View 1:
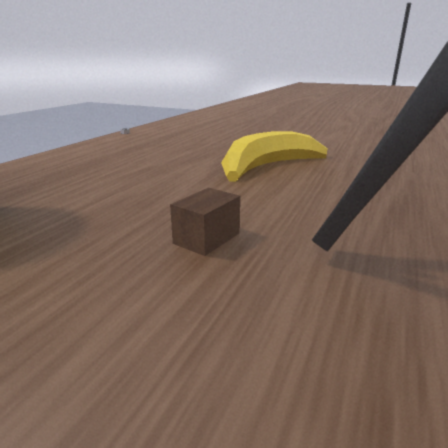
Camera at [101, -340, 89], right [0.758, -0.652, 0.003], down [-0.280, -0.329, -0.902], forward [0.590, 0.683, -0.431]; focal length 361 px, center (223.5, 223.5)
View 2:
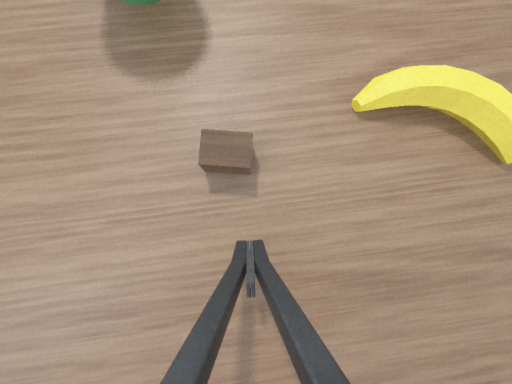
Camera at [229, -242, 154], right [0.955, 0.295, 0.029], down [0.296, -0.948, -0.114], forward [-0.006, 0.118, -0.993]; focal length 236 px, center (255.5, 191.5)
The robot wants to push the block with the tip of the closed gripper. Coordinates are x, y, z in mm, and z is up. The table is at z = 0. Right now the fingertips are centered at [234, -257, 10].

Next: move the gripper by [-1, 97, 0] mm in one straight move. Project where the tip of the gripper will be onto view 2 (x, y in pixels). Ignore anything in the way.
[292, 101]

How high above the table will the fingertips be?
10 mm

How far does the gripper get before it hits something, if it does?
All the way
